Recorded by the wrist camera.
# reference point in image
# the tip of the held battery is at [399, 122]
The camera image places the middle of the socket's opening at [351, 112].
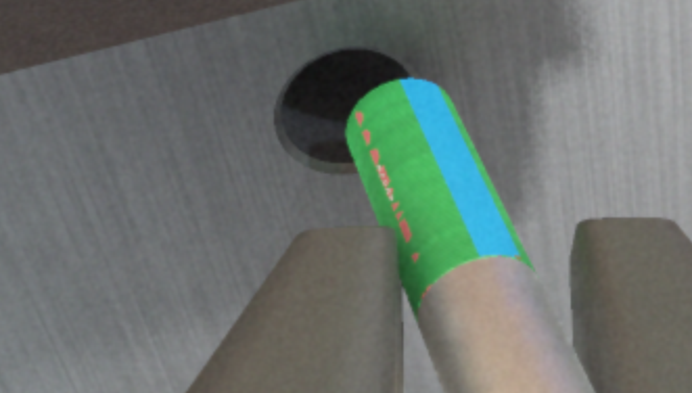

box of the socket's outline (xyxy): [282, 53, 418, 168]
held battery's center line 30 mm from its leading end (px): [498, 347]
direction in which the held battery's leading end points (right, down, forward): [-0.29, -0.63, 0.72]
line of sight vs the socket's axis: 36°
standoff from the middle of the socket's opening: 2.7 mm
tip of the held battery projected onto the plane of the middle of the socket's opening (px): [394, 106]
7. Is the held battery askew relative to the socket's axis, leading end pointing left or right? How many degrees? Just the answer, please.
left, 2°
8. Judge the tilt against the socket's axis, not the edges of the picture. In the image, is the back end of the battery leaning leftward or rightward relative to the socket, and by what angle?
Rightward, 2°
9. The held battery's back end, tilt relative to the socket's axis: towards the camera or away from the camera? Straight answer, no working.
away
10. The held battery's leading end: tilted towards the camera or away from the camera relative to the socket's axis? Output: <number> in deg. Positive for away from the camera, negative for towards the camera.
-2
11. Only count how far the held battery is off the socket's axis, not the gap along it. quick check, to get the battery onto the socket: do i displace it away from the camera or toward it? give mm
toward the camera, 0.9 mm
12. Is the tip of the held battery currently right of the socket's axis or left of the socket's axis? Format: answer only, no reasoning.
right
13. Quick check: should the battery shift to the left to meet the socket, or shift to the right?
It should shift to the left.
